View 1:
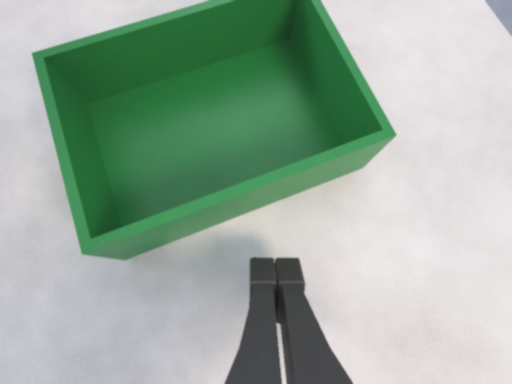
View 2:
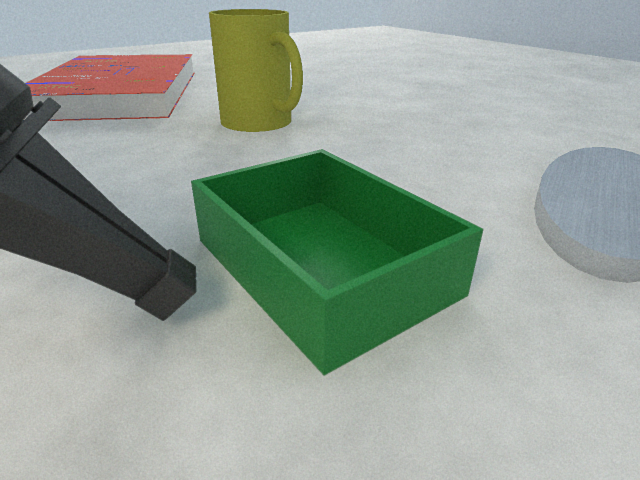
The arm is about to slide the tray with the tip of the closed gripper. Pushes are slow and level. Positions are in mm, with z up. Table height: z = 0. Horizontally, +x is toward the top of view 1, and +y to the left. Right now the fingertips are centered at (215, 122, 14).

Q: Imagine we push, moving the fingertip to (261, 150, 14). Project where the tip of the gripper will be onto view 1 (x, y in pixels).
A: (208, 171)

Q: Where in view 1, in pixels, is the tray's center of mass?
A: (215, 122)

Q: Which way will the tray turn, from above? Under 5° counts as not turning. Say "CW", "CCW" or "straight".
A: CW

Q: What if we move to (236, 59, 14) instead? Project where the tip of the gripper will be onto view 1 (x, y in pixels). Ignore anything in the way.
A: (418, 227)

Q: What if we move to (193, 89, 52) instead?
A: (407, 361)
